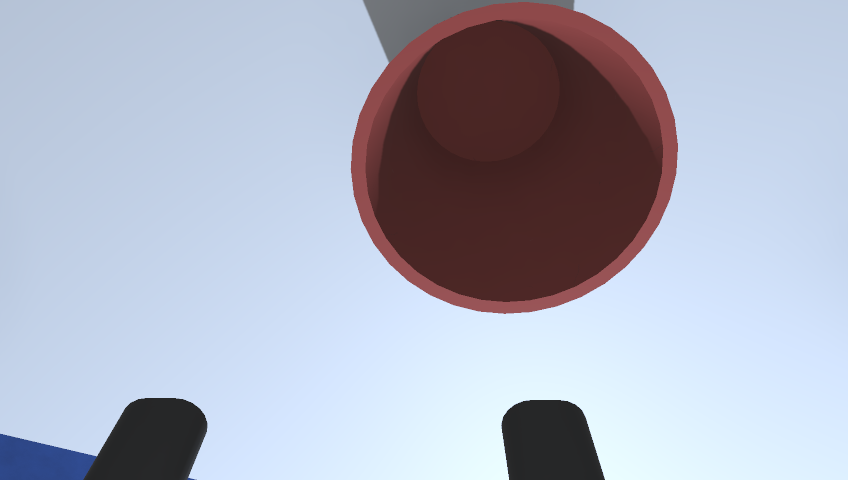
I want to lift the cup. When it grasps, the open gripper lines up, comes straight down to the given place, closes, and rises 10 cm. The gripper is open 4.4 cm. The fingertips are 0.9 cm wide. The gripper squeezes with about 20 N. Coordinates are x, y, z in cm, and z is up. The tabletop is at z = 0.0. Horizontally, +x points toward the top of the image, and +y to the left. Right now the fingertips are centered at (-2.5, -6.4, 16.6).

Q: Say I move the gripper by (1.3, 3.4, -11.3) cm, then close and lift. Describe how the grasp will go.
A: A finger hits the cup on the way in.

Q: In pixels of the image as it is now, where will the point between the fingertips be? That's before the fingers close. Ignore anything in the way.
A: (262, 130)

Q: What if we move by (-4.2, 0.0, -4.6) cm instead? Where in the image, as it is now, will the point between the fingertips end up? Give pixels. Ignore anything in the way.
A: (378, 448)

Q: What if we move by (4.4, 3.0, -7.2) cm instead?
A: (232, 42)

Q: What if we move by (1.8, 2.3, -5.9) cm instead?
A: (267, 176)
